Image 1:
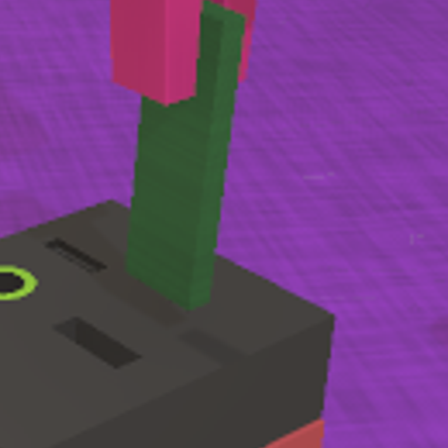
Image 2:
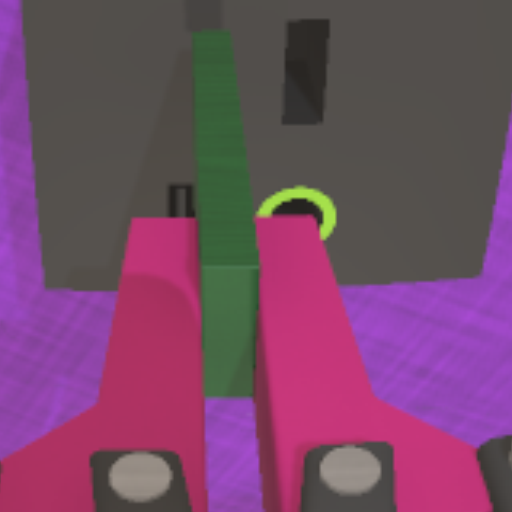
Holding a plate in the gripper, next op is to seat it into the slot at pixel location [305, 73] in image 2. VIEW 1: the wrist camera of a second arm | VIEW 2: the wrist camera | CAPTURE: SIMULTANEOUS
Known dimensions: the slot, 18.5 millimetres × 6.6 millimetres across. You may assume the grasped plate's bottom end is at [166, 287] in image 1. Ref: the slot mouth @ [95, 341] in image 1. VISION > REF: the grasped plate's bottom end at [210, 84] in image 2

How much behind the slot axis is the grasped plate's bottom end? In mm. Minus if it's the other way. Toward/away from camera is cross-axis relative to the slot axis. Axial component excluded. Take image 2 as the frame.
-5.1
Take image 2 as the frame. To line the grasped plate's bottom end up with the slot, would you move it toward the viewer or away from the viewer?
Away
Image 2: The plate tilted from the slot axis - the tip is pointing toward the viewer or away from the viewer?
Away
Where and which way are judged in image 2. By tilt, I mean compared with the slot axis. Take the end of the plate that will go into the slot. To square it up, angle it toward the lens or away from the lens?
Toward the lens
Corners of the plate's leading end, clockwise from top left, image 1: [124, 272], [145, 264], [209, 303], [188, 312]
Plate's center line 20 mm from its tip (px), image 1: [176, 193]
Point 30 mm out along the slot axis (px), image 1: [102, 197]
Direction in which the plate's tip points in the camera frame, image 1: [-0.03, 0.87, 0.49]
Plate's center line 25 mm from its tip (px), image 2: [217, 172]
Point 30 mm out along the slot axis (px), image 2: [333, 181]
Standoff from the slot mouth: 7.7 mm
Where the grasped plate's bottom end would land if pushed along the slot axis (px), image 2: [209, 60]
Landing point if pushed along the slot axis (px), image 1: [163, 322]
